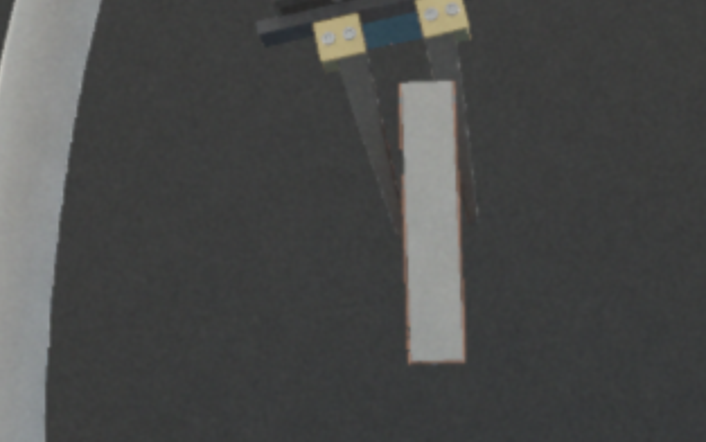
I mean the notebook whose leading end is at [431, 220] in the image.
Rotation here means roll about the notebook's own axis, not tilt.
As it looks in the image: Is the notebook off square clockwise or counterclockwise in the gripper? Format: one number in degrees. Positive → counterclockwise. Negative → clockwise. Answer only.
-11

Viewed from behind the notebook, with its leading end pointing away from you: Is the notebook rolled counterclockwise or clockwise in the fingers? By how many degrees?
counterclockwise, 11°
